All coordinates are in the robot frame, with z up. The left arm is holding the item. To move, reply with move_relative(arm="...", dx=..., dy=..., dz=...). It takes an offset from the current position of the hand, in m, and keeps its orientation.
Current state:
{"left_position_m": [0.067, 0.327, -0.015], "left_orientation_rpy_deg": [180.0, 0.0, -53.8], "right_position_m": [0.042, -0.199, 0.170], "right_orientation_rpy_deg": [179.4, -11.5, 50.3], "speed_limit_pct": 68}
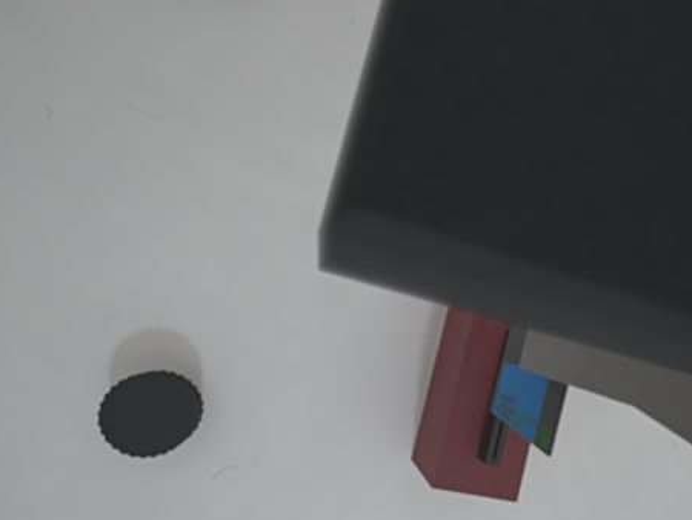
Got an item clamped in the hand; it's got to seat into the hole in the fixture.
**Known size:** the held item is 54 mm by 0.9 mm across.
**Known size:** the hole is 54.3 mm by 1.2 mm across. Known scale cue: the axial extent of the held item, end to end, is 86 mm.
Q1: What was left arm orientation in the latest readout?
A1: [180.0, 0.0, -53.8]
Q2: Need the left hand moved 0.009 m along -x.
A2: move_relative(arm="left", dx=-0.009, dy=0.000, dz=0.000)
